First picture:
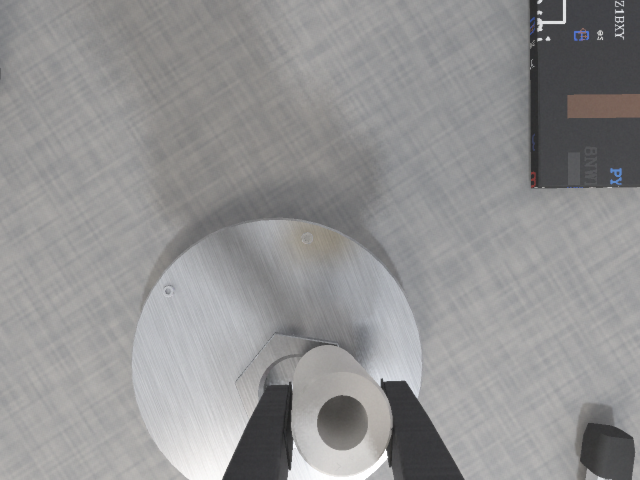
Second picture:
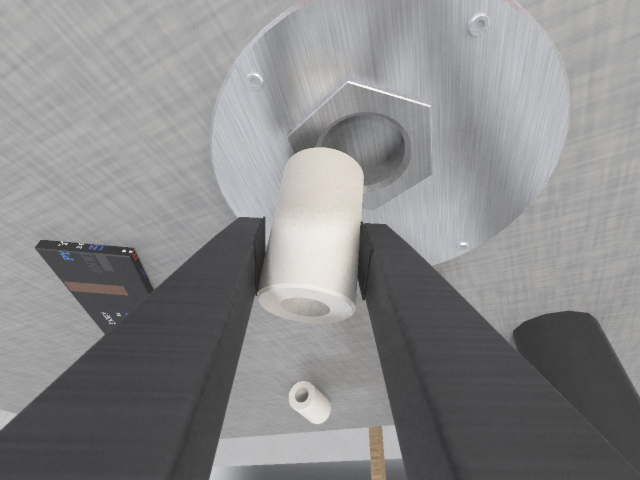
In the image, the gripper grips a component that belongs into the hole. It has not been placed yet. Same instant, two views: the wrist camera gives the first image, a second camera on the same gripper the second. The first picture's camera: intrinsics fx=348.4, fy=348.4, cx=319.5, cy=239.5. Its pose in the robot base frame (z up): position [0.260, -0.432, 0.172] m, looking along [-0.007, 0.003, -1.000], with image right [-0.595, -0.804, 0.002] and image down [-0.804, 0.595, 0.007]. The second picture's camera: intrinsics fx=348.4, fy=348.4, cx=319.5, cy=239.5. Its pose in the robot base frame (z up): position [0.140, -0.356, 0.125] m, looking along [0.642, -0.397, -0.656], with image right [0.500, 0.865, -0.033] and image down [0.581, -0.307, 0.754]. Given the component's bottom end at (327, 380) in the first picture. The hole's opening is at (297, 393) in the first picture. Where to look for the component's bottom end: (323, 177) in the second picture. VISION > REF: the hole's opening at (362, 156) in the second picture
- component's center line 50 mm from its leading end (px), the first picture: (342, 422)
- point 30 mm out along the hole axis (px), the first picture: (292, 431)
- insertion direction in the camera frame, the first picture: [0.00, -0.01, 1.00]
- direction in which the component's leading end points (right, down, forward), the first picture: [-0.06, 0.16, 0.98]
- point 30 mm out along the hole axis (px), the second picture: (367, 215)
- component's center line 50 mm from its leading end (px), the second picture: (305, 306)
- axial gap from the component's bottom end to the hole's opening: 4.6 mm
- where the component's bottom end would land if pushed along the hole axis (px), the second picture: (324, 169)
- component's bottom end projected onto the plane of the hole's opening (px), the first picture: (327, 376)

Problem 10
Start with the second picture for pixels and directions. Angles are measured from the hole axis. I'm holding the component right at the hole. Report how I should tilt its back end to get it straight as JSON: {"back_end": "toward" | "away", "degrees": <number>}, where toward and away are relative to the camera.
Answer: {"back_end": "toward", "degrees": 9}

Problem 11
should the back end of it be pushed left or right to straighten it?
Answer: right

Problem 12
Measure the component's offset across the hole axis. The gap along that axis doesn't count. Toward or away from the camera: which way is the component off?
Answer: Away from the camera
